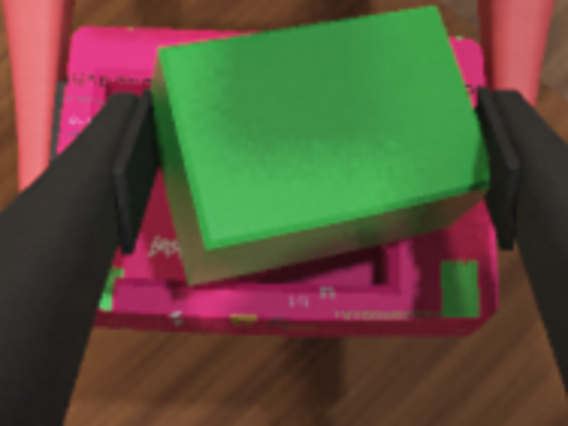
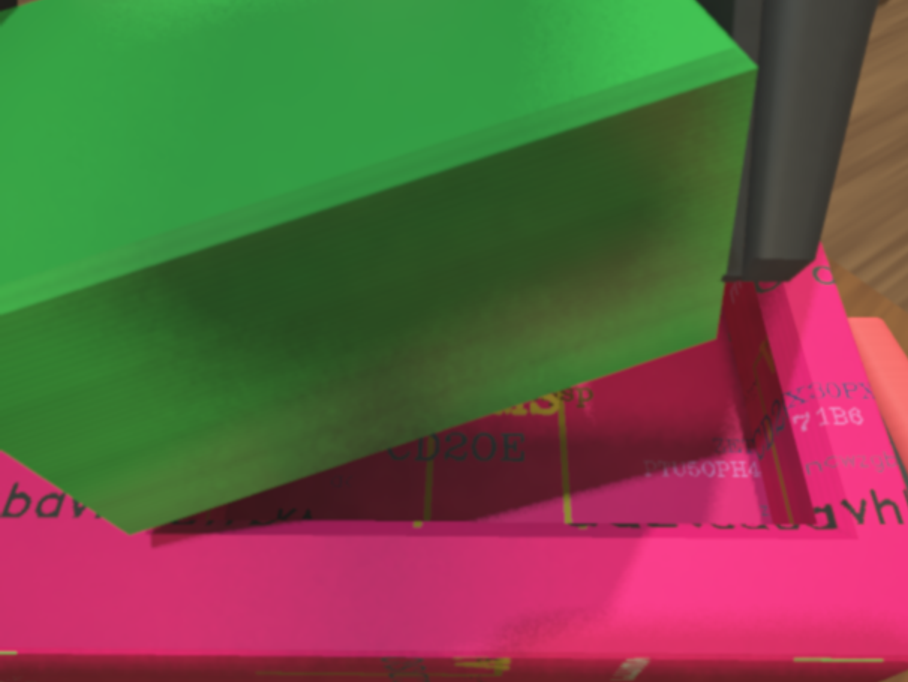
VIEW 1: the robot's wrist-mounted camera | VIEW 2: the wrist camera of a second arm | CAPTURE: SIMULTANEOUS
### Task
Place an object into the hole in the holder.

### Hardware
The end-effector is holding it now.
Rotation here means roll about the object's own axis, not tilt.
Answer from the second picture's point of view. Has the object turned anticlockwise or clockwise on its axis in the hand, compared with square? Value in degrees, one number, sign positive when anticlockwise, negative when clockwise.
+15
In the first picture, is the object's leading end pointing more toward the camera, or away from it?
away
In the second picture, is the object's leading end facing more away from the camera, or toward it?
away
